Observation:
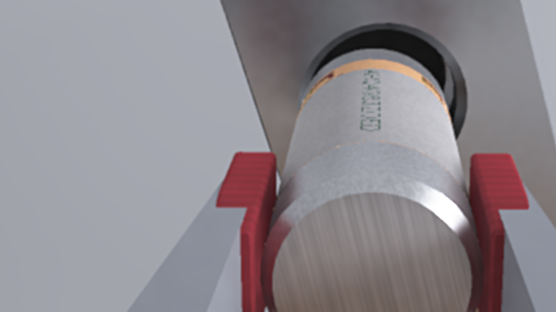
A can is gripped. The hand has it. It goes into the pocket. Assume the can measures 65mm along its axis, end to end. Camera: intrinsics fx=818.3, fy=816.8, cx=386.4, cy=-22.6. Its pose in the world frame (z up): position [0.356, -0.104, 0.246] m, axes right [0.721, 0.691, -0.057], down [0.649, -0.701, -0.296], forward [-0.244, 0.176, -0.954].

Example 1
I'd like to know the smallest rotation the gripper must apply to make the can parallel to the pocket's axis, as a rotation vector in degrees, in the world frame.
[-2, 4, 2]
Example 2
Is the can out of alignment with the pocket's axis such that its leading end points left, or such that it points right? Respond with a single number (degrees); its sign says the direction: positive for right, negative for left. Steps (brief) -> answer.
Leading end at (373, 116)
50 mm back along its center line: (372, 232)
If it were straight, that would be at (397, 237)
The difference has a component of 23.5 px left
At about 6.35 px/mm, that's 23.5 / 6.35 = 3.7 mm
Its tail end leans asin(3.7 / 50) = 4° that way, so its leading end points right
Final answer: +4
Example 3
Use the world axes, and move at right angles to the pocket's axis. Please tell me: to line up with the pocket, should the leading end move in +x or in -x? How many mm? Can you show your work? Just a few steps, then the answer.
Move right ≈ 2.7 mm, along [0.55, 0.83, -0.03]
Move away from the camera ≈ -0.8 mm, along [0.70, -0.49, -0.51]
x: 2.7 × 0.55 + -0.8 × 0.7 = 0.9 mm
Final answer: +x, 0.9 mm
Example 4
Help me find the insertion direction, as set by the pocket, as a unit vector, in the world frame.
[-0.44, 0.26, -0.86]
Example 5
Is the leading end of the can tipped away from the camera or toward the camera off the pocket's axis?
away
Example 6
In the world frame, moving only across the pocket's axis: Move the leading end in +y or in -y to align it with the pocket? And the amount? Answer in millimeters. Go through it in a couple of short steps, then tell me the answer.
Move right ≈ 2.7 mm, along [0.55, 0.83, -0.03]
Move away from the camera ≈ -0.8 mm, along [0.70, -0.49, -0.51]
y: 2.7 × 0.83 + -0.8 × -0.49 = 2.6 mm
Final answer: +y, 2.6 mm
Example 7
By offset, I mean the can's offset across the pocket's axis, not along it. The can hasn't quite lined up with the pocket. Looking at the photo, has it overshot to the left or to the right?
It has overshot to the left.
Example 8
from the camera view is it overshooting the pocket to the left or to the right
to the left
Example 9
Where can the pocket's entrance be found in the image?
(383, 104)
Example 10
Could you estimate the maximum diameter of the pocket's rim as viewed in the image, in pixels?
152 px
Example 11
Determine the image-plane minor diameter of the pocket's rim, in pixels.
141 px
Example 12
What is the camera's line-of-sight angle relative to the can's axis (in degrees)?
21°
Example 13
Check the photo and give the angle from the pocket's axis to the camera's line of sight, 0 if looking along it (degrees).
22°
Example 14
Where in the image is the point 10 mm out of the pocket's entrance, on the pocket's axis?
(387, 122)
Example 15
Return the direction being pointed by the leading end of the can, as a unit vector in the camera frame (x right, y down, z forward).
[-0.01, -0.20, 0.98]
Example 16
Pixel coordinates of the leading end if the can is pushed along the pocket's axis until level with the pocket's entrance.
(372, 110)
